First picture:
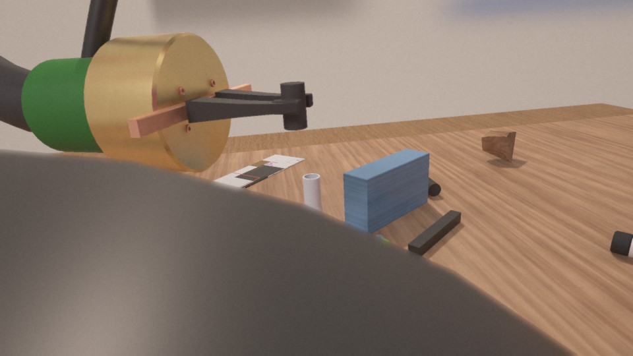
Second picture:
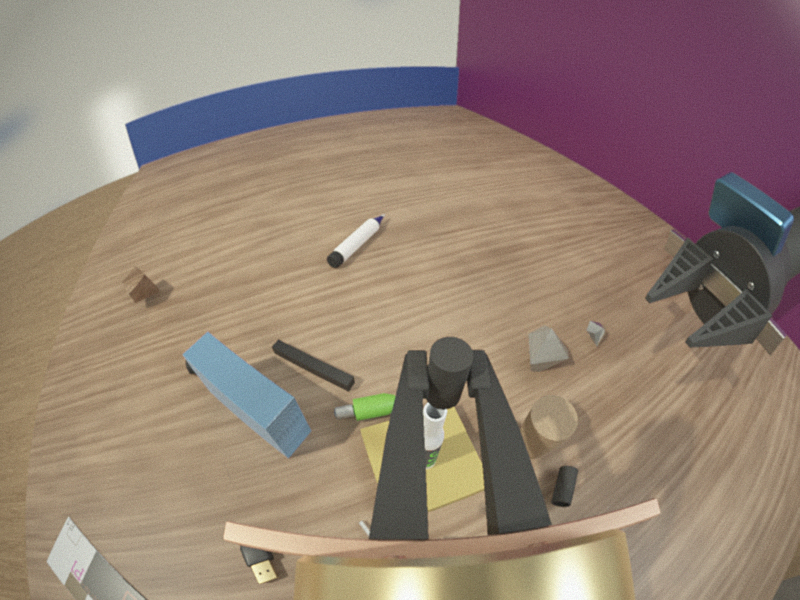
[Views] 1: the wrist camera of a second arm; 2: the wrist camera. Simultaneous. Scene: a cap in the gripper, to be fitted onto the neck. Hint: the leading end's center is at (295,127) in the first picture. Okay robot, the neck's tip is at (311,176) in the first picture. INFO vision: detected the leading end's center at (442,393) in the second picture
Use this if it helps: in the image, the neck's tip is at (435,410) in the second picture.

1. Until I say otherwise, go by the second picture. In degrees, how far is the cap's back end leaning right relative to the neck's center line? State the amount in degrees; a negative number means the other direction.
0

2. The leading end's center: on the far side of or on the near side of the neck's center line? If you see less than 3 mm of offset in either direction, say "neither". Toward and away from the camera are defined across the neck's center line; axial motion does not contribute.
near side
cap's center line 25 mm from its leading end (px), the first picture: (292,83)
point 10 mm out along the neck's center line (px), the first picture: (310,160)
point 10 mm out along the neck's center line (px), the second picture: (437,400)
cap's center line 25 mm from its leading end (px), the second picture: (451,353)
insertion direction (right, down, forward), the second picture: [-0.01, 0.71, 0.70]
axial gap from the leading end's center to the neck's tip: 28.9 mm
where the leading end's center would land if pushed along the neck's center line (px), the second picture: (435,426)
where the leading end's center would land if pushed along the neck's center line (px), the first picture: (299,175)

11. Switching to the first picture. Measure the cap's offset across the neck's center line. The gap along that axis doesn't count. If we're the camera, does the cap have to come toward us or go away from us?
toward us

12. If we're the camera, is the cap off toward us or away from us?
away from us
